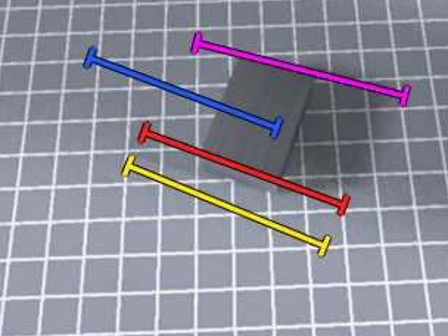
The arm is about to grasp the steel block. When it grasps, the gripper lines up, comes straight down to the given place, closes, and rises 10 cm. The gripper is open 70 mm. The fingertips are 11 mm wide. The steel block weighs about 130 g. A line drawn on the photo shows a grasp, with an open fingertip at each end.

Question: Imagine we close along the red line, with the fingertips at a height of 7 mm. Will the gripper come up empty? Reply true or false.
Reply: false
